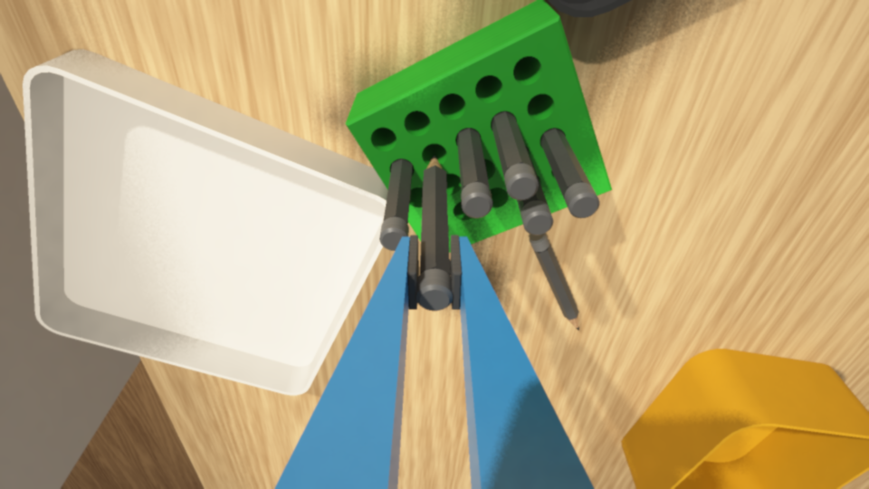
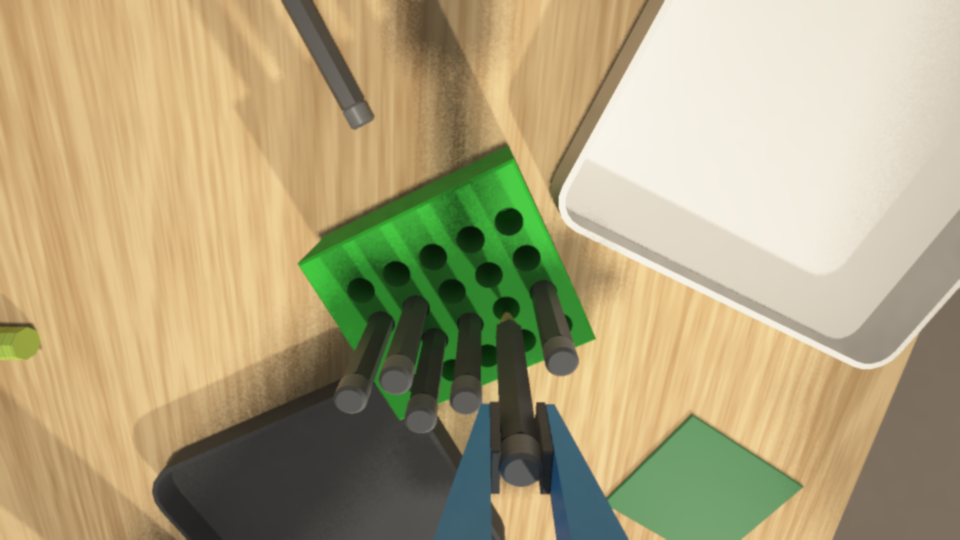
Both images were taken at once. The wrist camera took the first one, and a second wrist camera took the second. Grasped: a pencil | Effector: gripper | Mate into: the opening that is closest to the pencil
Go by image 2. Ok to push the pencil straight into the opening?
Yes. It's lined up and straight, so push it straight in.
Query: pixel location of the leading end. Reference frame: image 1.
(434, 157)
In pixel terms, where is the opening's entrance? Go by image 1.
(434, 155)
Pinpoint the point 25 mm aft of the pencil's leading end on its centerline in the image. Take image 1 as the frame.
(434, 187)
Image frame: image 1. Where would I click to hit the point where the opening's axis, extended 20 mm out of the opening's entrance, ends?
(434, 178)
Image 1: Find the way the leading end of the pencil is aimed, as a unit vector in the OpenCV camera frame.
[0.00, -0.60, 0.80]
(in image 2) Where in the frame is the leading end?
(506, 311)
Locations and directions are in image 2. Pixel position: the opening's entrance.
(506, 308)
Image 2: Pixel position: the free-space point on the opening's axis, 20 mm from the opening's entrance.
(508, 333)
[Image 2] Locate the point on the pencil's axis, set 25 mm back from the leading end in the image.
(509, 343)
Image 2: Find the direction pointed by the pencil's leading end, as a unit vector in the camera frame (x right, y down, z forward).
[0.01, -0.36, 0.93]
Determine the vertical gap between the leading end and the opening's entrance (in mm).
2.2
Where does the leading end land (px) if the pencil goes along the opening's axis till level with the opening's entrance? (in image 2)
(506, 309)
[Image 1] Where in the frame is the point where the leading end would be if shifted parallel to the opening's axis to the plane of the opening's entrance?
(434, 155)
